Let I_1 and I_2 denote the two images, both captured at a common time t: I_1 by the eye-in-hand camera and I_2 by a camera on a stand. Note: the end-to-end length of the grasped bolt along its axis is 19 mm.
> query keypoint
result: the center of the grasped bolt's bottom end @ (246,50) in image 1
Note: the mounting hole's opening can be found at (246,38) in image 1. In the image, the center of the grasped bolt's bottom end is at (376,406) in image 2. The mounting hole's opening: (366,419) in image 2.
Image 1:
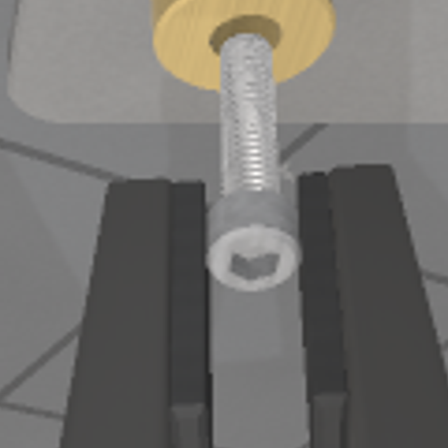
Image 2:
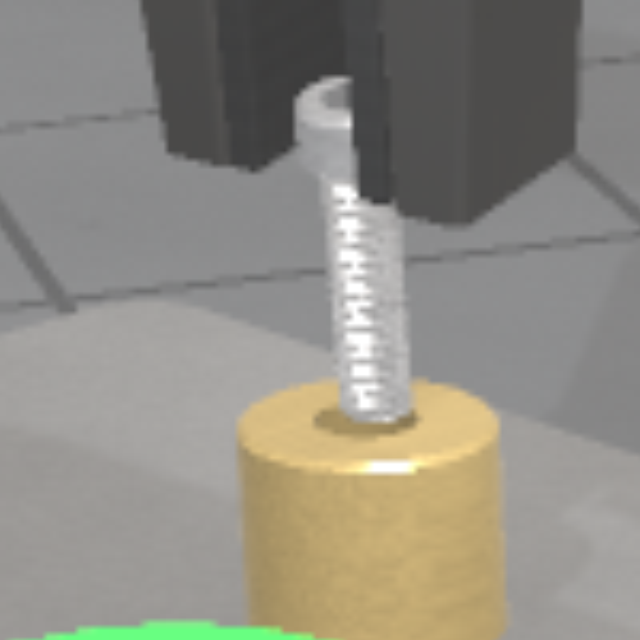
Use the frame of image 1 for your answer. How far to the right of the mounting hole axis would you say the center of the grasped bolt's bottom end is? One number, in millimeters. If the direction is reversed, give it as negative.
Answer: 0
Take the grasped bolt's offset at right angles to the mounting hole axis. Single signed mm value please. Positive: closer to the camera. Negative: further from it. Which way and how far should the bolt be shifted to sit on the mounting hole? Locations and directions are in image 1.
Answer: 1
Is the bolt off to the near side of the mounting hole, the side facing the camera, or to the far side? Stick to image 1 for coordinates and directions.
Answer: far
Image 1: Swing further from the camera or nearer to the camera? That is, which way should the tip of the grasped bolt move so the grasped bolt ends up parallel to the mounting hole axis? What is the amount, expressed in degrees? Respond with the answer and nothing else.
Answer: nearer, 8.4 deg
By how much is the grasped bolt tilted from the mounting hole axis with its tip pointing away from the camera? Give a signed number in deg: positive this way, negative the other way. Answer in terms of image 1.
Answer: 8.4
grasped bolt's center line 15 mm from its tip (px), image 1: (252,215)
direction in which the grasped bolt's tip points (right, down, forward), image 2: [0.15, 0.92, 0.37]
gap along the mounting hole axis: 0 mm
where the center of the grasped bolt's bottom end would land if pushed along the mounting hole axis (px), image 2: (377,414)
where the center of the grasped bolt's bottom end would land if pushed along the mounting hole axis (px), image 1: (245,45)
